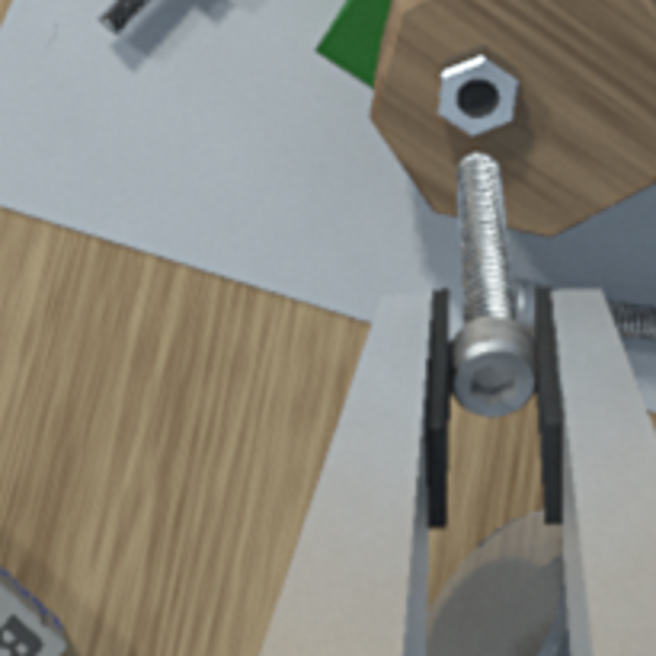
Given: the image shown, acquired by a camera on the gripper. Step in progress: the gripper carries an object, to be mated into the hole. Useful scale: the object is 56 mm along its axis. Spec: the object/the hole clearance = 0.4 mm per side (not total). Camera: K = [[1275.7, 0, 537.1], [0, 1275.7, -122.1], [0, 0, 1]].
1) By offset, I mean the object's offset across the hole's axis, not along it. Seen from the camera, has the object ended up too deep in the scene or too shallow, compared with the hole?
Too deep

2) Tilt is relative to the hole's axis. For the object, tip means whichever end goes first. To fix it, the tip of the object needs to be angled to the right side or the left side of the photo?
It needs to be angled to the right side.

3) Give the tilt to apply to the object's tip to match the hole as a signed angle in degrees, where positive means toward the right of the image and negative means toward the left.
+2°
